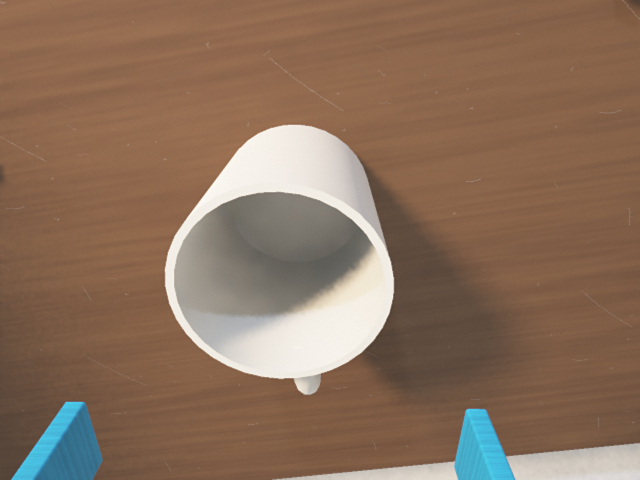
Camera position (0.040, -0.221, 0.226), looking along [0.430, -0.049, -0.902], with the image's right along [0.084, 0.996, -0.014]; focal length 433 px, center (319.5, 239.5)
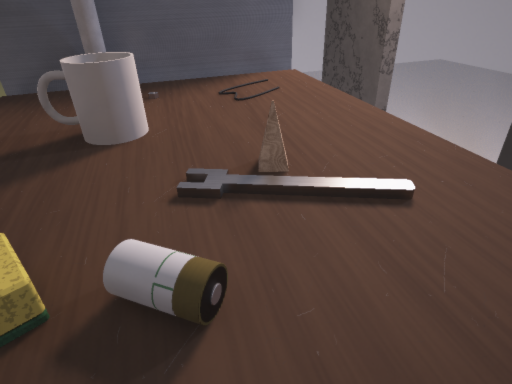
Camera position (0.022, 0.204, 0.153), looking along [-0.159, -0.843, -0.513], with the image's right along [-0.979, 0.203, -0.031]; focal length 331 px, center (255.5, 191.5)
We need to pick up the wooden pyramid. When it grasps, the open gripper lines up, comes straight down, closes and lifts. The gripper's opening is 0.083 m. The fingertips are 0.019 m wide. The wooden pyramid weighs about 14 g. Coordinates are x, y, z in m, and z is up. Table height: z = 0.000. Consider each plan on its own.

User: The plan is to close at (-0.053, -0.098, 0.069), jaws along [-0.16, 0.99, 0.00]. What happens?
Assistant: The fingers miss it, and close on air.

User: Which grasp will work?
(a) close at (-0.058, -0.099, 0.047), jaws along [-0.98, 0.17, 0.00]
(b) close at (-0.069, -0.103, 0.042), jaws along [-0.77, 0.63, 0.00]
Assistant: (a)

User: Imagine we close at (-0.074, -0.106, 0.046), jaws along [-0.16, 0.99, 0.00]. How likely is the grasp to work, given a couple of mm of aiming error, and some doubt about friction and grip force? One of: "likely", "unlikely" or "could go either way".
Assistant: unlikely
